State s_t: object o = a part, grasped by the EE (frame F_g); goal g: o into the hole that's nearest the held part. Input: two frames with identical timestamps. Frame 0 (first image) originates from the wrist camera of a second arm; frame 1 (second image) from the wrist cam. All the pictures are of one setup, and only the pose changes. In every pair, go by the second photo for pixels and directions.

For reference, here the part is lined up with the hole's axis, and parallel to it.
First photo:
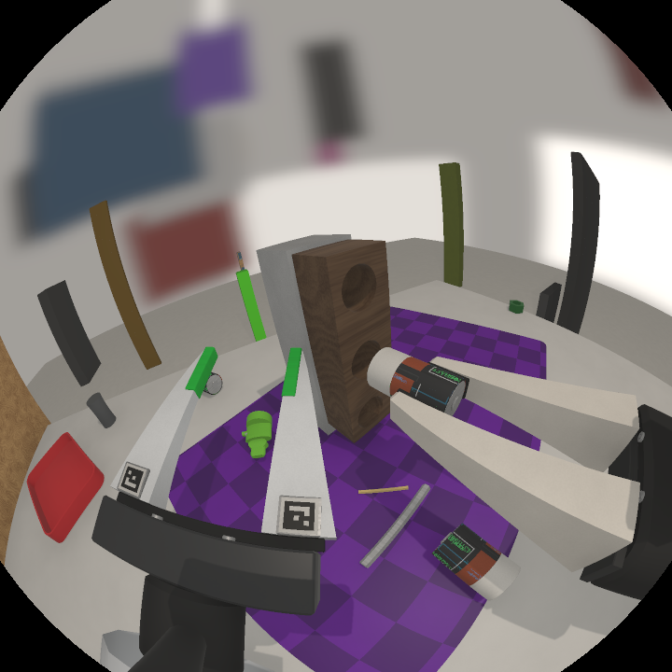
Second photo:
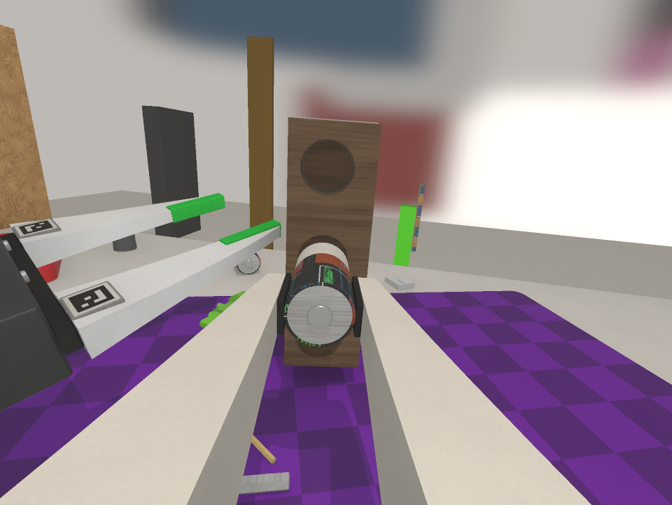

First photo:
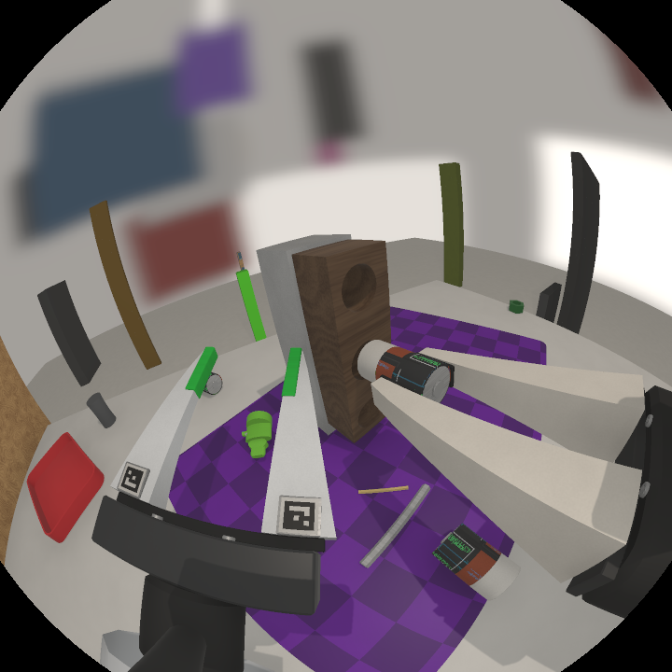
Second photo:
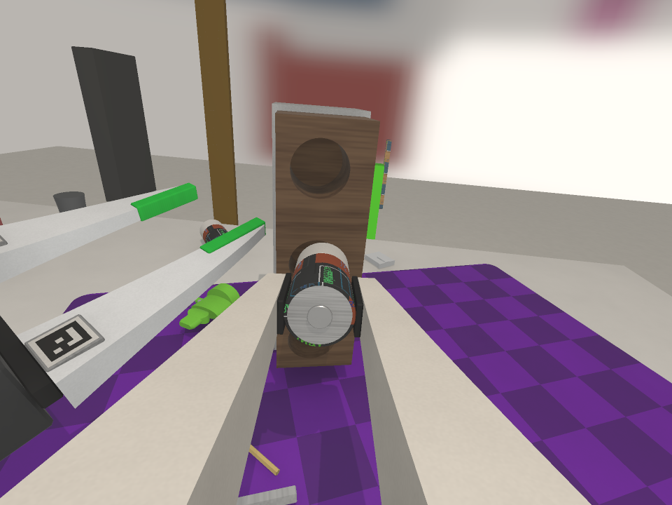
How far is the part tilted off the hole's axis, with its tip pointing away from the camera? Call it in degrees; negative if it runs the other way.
8
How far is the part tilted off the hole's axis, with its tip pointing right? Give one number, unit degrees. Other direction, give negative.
5
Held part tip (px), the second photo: [322, 267]
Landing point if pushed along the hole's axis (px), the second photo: [322, 265]
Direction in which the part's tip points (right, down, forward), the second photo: [-0.03, -0.30, 0.95]

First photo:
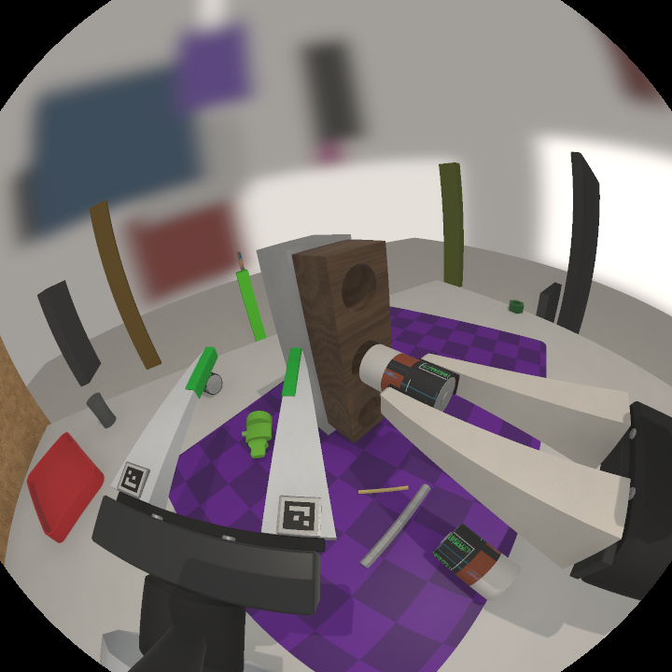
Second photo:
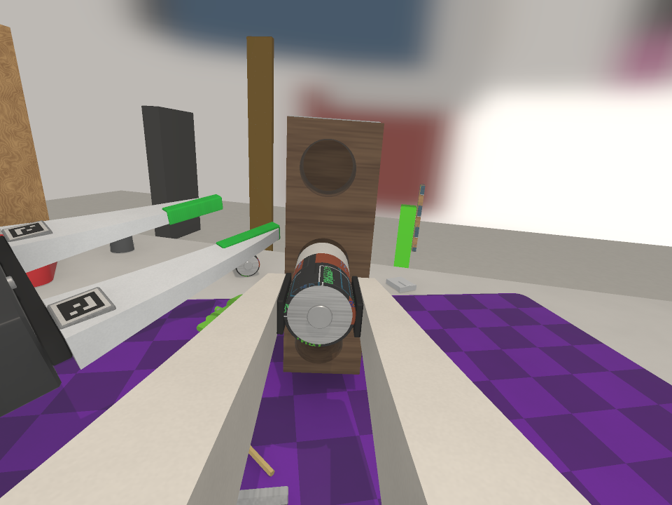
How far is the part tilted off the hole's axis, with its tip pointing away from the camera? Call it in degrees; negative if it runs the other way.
0
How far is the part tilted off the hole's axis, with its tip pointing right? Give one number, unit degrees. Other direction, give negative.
0
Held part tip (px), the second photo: [322, 267]
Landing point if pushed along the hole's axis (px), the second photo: [322, 263]
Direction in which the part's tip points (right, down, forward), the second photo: [-0.03, -0.30, 0.95]
